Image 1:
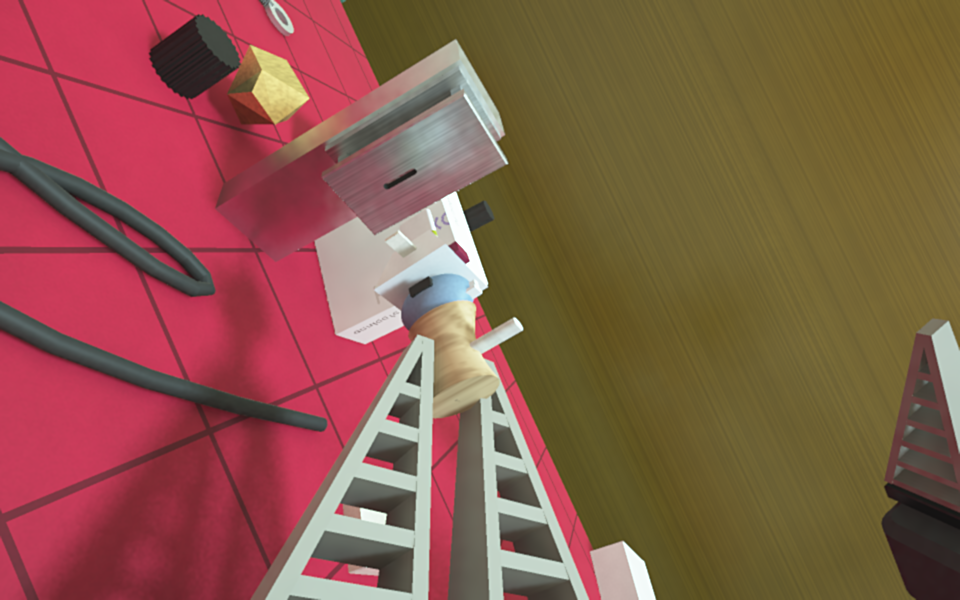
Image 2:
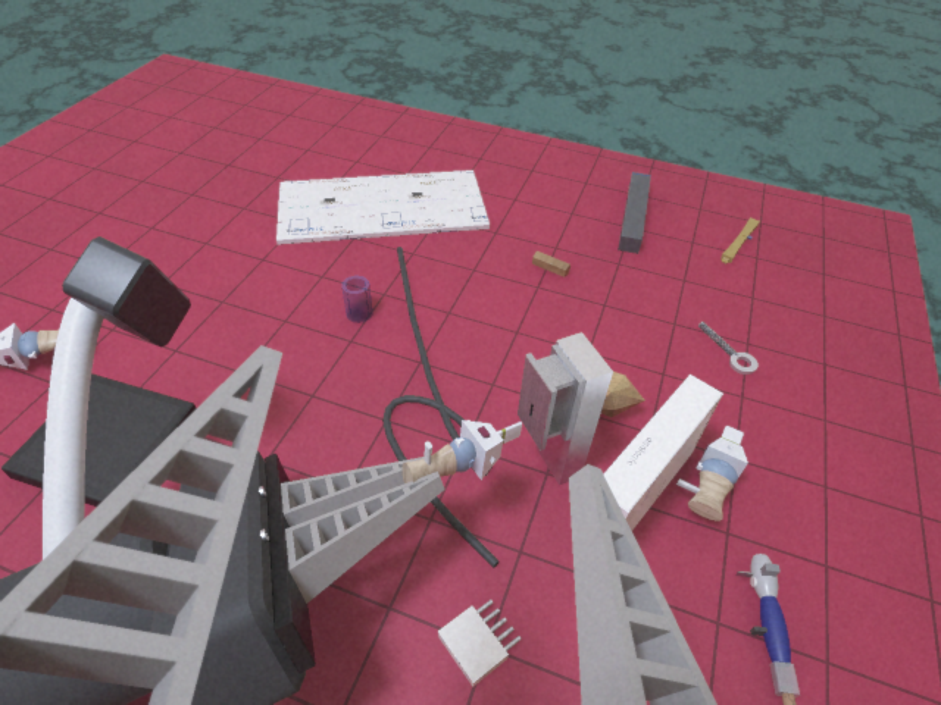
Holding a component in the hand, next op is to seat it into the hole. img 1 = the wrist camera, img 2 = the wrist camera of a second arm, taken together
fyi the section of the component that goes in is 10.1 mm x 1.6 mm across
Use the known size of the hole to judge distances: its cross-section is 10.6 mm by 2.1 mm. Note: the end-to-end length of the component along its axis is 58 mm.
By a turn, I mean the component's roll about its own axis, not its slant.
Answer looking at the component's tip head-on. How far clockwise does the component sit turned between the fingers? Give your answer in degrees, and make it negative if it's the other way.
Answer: -26
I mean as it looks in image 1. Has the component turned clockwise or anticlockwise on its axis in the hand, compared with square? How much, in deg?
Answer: clockwise, 26°
